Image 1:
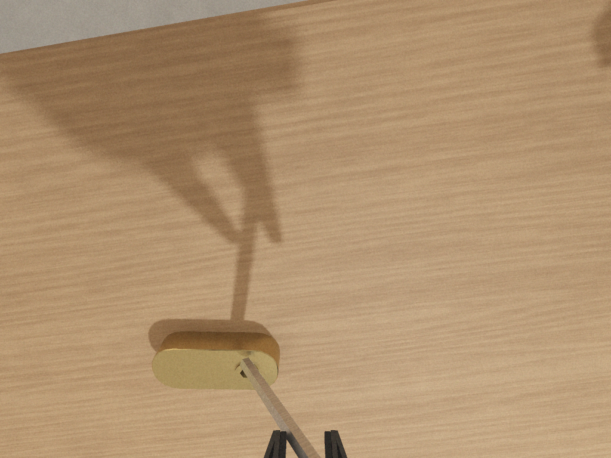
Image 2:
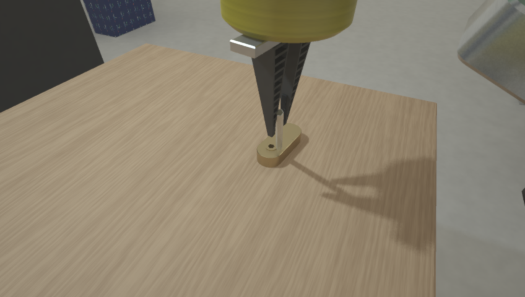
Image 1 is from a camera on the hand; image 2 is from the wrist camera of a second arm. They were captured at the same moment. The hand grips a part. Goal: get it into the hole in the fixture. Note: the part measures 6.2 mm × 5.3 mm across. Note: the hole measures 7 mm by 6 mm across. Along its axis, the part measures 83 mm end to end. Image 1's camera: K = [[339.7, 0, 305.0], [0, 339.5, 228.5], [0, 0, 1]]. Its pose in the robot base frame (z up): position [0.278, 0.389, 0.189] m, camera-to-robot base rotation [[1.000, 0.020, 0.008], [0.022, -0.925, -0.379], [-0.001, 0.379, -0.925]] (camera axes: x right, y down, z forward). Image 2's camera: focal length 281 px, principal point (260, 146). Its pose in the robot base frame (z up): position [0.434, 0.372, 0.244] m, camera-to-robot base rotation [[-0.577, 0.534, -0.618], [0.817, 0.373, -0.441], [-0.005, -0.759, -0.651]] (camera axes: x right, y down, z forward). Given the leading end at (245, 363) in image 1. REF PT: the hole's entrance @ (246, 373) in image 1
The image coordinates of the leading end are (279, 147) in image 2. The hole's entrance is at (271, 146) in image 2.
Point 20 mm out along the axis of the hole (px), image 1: (239, 407)
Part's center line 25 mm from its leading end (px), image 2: (279, 139)
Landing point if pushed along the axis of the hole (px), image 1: (246, 358)
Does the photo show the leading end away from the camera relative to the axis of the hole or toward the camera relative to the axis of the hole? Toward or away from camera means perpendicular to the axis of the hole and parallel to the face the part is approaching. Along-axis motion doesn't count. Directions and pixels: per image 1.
Toward
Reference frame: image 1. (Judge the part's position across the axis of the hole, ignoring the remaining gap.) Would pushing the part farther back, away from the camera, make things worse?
No
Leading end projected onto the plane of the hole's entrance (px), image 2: (279, 149)
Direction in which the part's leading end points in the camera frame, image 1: [-0.46, -0.10, 0.88]
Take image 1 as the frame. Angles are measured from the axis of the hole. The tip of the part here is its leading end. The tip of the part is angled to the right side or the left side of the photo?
It is angled to the left side.
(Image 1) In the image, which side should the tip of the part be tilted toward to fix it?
Right
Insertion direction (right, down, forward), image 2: [0.01, 0.76, 0.65]
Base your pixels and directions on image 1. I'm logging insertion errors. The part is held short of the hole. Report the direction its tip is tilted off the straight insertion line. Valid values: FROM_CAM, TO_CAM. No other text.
FROM_CAM
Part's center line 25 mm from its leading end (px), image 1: (263, 389)
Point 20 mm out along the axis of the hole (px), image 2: (271, 130)
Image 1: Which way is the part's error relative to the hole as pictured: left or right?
Left
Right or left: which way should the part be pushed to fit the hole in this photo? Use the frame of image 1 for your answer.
It should be pushed to the right.
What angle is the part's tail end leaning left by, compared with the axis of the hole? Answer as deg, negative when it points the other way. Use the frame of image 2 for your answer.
1.3
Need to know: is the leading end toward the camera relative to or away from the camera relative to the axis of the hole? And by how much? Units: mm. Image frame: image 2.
5.2 mm toward
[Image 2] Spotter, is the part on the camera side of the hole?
Yes
